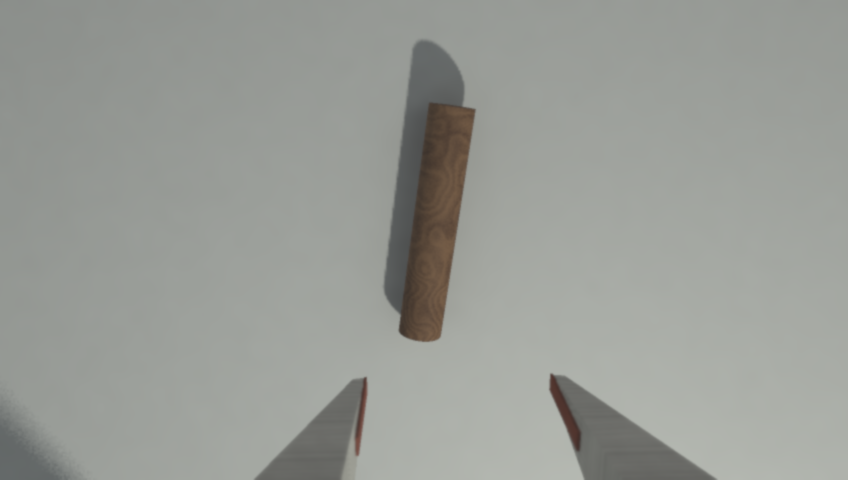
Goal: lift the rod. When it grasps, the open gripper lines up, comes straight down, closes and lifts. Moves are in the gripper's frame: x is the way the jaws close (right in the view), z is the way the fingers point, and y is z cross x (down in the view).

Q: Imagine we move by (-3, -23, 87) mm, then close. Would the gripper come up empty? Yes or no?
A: No

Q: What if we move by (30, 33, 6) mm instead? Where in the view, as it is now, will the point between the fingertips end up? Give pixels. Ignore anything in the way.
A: (557, 472)

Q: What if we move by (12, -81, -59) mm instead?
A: (582, 60)

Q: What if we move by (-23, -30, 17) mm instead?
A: (372, 260)
